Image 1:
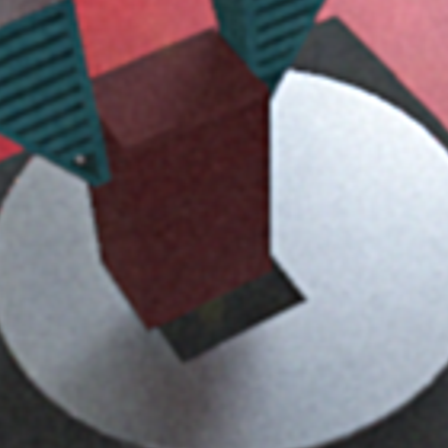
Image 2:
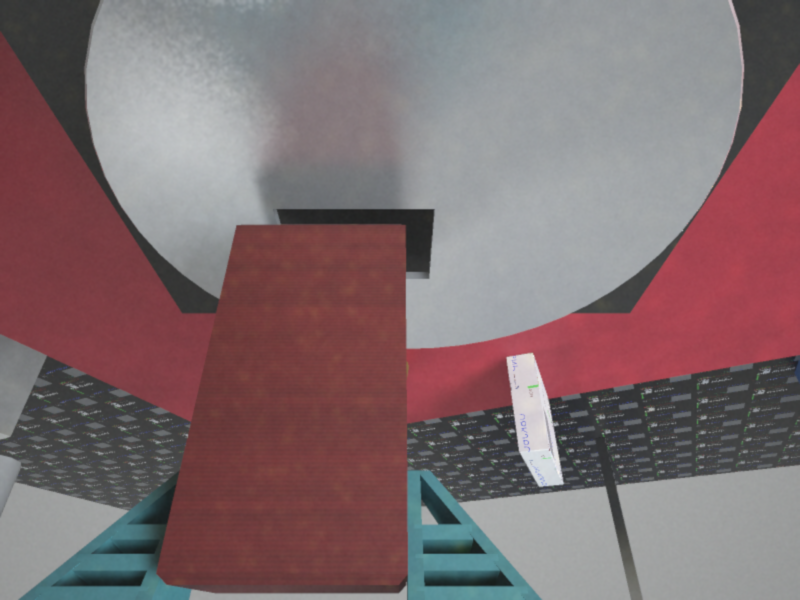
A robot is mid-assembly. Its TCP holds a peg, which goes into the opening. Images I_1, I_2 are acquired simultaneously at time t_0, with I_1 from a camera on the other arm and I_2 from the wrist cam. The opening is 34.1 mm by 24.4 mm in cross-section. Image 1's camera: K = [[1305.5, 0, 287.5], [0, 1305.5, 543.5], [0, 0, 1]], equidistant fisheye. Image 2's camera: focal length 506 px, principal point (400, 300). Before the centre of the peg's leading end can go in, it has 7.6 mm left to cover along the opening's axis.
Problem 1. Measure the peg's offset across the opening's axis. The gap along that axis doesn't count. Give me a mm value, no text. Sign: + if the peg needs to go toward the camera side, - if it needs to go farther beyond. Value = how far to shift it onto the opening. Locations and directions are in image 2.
-4.9
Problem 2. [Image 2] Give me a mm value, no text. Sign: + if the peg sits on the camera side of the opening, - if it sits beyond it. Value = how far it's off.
4.9
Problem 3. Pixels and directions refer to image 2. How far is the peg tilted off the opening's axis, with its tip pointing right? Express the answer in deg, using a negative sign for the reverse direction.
0
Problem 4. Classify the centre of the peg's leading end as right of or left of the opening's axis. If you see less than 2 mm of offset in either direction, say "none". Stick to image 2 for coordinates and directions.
Left
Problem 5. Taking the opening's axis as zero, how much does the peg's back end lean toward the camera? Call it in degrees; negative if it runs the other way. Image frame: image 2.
-2
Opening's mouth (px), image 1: (220, 296)
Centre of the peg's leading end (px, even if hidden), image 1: (185, 270)
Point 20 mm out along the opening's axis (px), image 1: (215, 242)
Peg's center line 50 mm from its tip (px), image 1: (172, 124)
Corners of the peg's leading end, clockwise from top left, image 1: (107, 267), (219, 214), (264, 272), (149, 329)
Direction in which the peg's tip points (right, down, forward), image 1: [-0.01, 0.41, 0.91]
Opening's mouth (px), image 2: (357, 247)
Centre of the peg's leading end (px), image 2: (328, 256)
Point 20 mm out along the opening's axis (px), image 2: (353, 320)
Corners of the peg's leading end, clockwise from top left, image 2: (245, 224), (399, 224), (399, 283), (268, 283)
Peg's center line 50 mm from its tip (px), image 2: (304, 507)
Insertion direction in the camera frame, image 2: [0.00, -0.82, 0.57]
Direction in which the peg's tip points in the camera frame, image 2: [0.00, -0.84, 0.54]
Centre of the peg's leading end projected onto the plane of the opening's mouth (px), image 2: (331, 229)
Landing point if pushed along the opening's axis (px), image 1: (187, 289)
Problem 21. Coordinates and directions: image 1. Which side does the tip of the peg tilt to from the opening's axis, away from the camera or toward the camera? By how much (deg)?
Away, 2°
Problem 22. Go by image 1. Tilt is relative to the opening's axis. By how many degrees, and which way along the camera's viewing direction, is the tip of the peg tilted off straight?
2° away from the camera
